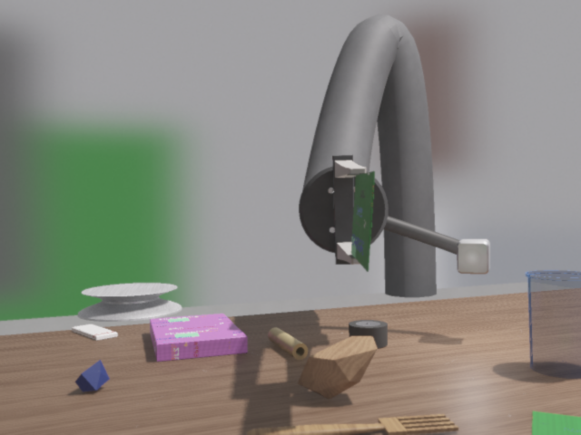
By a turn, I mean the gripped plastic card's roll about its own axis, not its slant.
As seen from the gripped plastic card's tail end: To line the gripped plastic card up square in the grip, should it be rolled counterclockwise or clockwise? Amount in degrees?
5.1 deg clockwise

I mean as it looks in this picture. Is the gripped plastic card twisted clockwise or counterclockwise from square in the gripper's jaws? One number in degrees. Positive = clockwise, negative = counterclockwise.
5.1

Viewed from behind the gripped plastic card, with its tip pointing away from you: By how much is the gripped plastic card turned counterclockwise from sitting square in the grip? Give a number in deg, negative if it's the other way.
5.1
